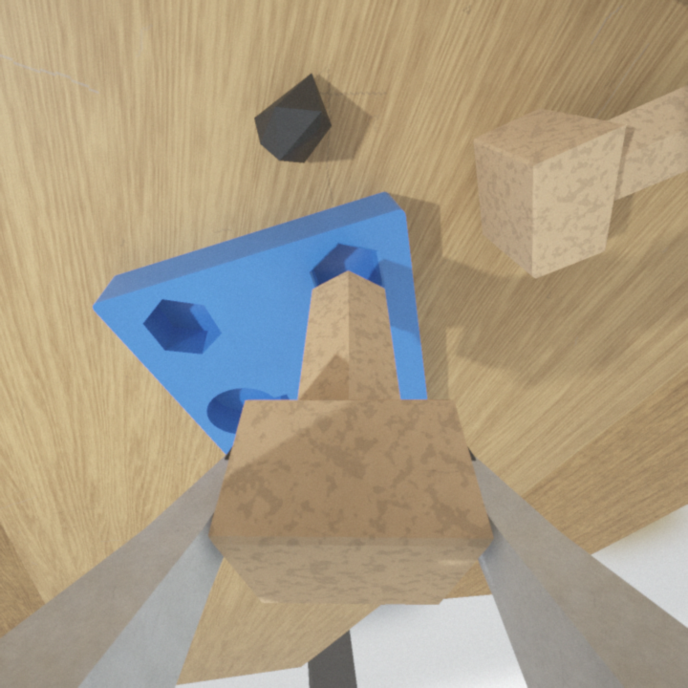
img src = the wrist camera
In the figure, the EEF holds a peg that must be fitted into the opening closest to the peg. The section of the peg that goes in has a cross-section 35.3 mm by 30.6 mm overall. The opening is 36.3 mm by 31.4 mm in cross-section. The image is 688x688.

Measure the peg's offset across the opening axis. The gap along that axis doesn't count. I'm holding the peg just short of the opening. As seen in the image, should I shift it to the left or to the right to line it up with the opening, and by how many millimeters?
To the right, 3.6 mm

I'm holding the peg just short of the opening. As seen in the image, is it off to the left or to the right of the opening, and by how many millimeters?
To the left, 3.6 mm

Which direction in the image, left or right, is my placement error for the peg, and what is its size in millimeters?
Left, 3.6 mm

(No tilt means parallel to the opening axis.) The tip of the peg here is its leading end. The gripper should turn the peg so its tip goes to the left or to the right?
So the tip goes to the left.

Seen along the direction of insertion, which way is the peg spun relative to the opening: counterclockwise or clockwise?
It's spun clockwise.

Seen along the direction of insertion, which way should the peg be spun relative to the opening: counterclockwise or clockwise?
It should be spun counterclockwise.

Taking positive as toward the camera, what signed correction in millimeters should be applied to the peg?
+1.4 mm

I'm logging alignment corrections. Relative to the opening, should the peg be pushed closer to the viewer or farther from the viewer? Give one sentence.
It should be pushed closer to the viewer.

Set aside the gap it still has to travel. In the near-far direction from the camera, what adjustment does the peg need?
Move it nearer the camera.
